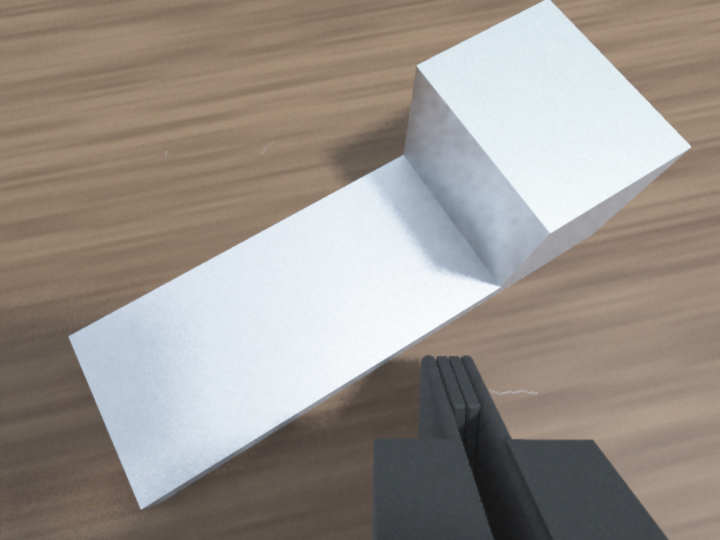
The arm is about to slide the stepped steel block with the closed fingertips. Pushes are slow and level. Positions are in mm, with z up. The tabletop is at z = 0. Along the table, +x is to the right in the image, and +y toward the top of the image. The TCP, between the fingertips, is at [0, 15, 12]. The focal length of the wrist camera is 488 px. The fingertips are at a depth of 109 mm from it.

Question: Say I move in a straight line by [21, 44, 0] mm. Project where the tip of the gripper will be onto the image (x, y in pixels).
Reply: [517, 219]

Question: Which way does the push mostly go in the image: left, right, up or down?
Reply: up

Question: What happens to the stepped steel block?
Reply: It slides, and turns counterclockwise by about 20° (seen from above).

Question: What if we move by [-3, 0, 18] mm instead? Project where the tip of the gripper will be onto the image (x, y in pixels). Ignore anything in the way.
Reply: [442, 393]
